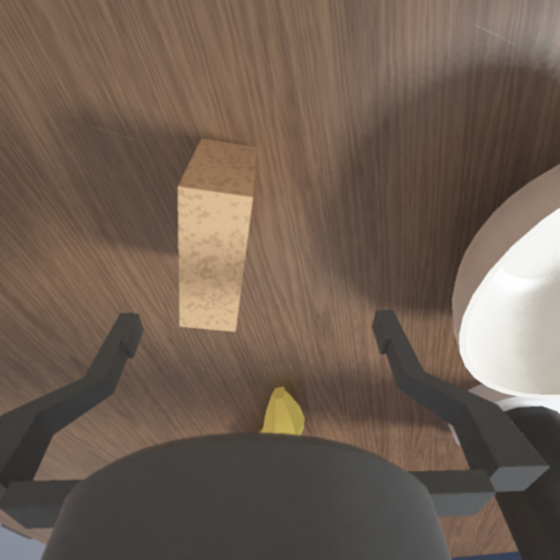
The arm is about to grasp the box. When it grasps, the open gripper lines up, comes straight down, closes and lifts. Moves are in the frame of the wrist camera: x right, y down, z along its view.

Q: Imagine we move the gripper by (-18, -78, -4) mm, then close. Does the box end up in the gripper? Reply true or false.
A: false
